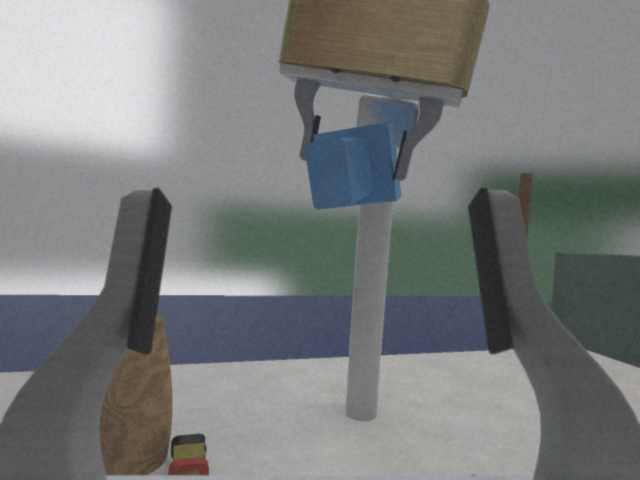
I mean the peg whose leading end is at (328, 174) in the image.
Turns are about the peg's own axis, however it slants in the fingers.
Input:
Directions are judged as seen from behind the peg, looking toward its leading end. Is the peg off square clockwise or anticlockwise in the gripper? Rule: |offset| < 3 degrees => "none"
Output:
clockwise
